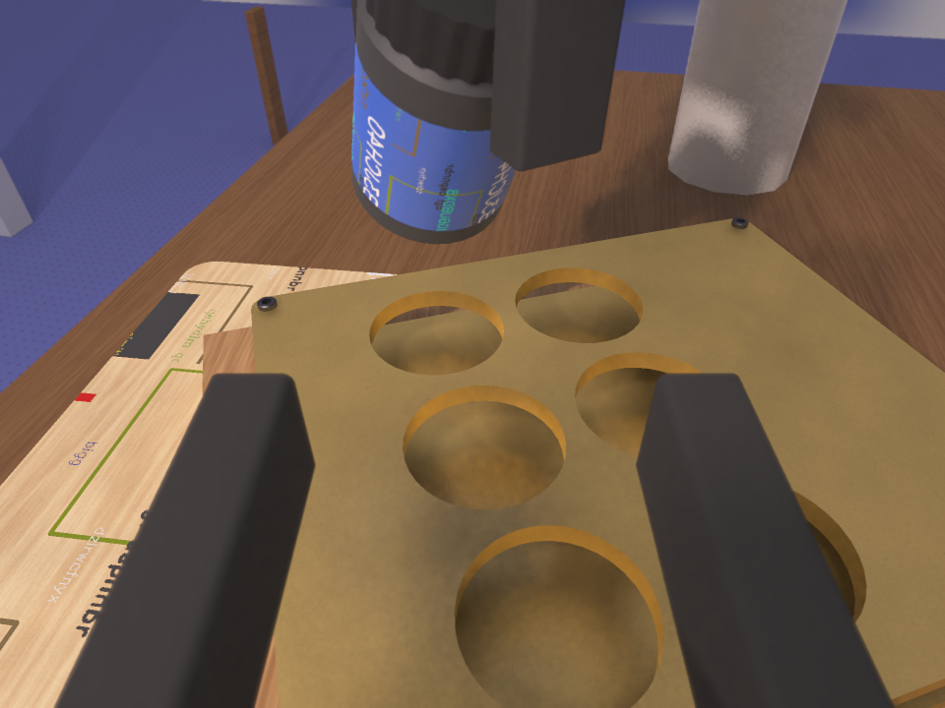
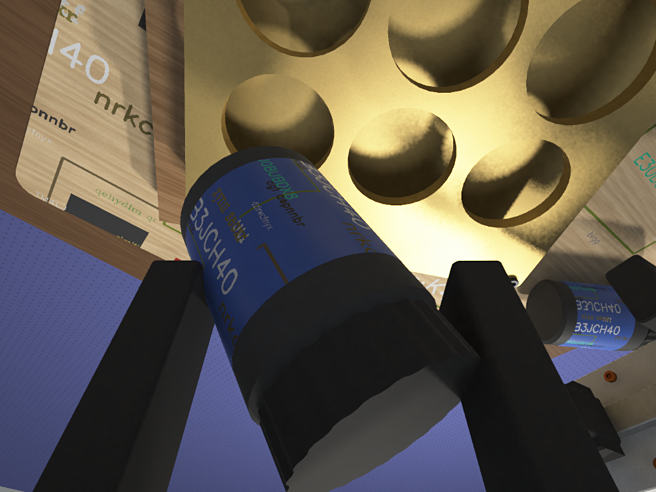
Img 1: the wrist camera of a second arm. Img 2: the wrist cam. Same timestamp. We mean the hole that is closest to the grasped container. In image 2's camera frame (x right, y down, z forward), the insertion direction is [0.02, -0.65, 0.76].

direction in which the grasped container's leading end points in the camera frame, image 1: [-0.20, 0.37, 0.91]
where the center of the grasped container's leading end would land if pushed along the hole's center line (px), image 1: [436, 329]
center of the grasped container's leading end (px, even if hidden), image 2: [255, 210]
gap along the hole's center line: 51.4 mm
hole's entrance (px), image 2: [278, 133]
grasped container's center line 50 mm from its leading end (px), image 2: [341, 349]
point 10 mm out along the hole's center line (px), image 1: [435, 304]
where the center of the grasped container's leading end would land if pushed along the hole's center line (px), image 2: [277, 132]

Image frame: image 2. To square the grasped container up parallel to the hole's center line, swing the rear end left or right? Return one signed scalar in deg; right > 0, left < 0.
-29
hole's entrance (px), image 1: [436, 329]
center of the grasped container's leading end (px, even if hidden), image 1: [429, 181]
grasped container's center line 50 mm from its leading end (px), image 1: [462, 29]
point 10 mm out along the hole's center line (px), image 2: [274, 144]

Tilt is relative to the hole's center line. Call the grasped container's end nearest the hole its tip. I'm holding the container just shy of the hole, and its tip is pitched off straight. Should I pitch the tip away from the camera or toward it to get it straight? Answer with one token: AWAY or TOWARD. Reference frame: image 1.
TOWARD

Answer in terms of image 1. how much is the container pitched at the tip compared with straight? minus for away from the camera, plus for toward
-28°
